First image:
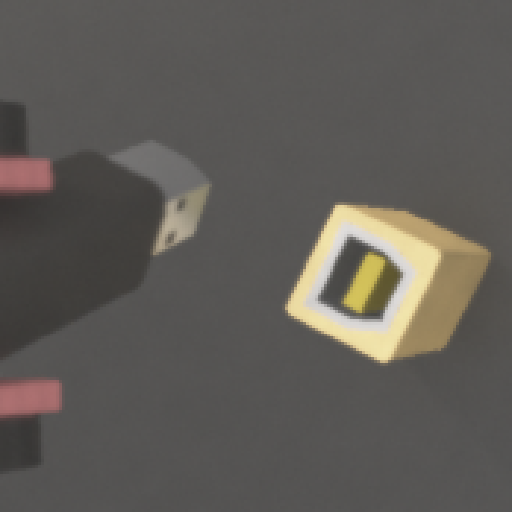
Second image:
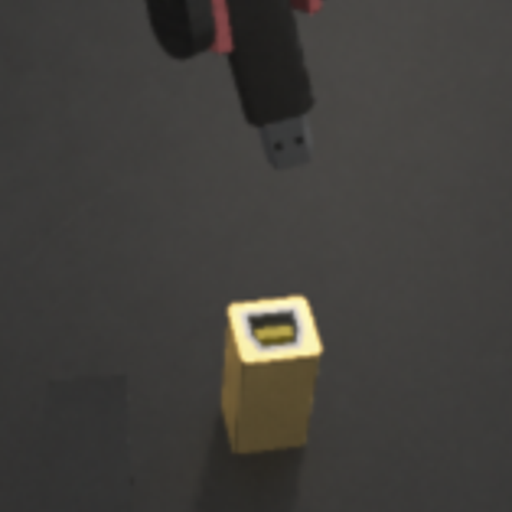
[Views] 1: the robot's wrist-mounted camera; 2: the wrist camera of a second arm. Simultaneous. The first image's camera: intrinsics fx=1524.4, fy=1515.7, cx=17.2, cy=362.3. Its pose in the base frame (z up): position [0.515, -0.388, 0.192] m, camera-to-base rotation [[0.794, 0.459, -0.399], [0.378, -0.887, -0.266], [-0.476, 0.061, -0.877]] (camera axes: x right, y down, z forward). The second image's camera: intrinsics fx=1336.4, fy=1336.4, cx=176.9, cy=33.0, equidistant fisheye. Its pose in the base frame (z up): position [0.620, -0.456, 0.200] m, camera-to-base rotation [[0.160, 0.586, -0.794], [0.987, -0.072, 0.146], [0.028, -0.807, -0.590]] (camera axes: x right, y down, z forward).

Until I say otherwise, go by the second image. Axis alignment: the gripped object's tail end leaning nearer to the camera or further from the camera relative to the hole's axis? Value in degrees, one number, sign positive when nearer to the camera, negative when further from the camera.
5

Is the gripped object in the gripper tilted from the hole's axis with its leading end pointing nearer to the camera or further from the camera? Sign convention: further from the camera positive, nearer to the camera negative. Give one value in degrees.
5

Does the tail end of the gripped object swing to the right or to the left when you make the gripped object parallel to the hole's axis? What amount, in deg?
15° right

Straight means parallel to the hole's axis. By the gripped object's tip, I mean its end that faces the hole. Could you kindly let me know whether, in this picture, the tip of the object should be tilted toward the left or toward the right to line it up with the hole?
The tip should be tilted toward the left.

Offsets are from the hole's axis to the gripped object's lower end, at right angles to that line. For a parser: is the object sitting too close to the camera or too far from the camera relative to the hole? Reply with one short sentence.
It is too far from the camera.

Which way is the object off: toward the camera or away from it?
Away from the camera, 14.2 mm.
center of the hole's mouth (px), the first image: [362, 282]
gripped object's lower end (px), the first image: [171, 192]
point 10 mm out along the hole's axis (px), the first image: [335, 283]
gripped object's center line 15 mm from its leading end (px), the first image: [92, 227]
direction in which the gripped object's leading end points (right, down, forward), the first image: [0.55, -0.30, 0.78]
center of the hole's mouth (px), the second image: [274, 329]
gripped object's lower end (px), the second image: [290, 153]
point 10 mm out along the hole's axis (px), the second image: [279, 289]
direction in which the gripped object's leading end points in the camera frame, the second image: [0.23, 0.75, 0.61]
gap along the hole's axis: 28.0 mm
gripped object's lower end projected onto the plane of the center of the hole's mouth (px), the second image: [277, 270]
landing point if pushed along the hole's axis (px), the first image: [267, 201]

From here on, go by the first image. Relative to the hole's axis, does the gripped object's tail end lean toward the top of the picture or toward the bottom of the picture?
down

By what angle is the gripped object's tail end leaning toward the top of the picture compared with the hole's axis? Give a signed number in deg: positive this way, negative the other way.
-14
